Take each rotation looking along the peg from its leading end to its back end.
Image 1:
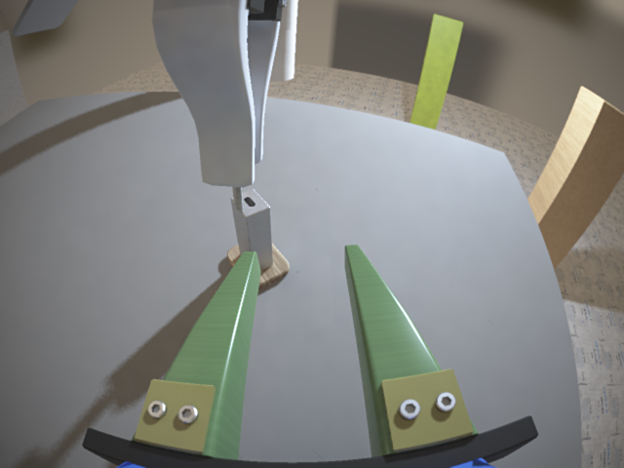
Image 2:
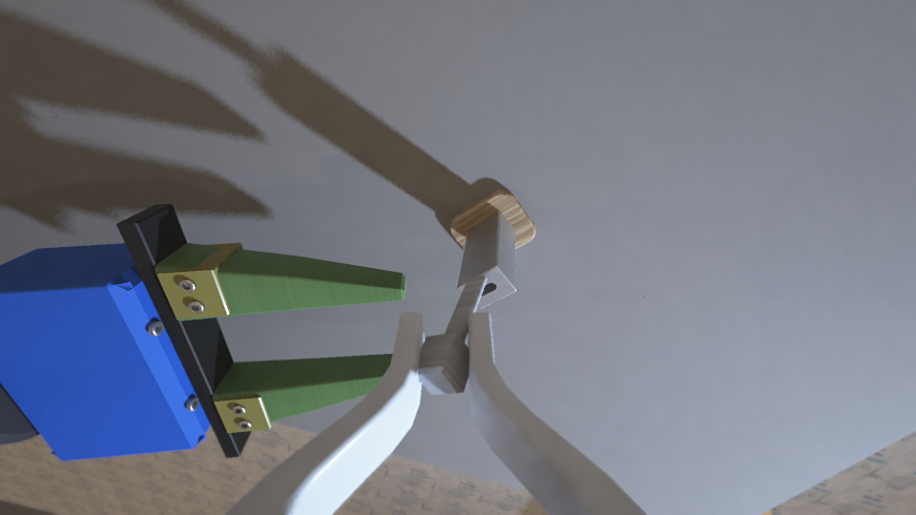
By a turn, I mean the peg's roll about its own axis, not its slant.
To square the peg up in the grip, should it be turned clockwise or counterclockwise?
Counterclockwise

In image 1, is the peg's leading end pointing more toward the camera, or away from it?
Away

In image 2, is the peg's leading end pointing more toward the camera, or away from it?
Away

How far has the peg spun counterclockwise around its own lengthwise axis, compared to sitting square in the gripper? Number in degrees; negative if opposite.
-29
